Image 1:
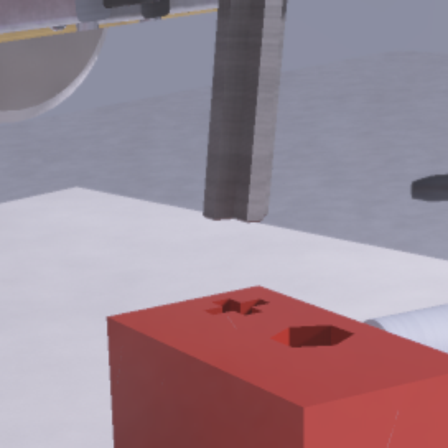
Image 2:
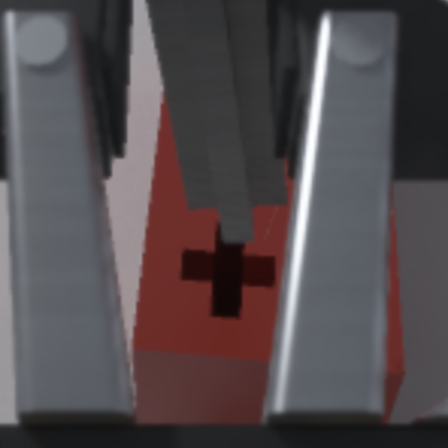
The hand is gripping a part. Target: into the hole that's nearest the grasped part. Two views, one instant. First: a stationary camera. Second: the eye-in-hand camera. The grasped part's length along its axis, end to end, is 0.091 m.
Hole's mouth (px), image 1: (236,306)
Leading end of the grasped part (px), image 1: (235,217)
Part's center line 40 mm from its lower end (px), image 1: (251,12)
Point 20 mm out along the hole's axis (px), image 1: (235,212)
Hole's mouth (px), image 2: (228,268)
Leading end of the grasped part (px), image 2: (237,194)
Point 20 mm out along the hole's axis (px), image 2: (232,200)
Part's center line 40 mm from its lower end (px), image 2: (211,10)
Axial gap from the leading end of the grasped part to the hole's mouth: 19.4 mm
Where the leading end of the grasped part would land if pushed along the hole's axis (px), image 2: (233,260)
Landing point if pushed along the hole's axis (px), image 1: (237,308)

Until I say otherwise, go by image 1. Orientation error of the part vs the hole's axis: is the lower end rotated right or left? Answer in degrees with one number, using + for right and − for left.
-6

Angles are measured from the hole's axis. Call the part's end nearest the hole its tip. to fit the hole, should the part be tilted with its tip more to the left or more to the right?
right

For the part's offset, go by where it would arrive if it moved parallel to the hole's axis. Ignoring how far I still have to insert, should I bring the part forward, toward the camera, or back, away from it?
I should bring it back.

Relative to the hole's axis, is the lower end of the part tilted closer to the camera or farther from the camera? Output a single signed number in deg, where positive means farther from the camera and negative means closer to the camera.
-2

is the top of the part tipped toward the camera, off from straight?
no
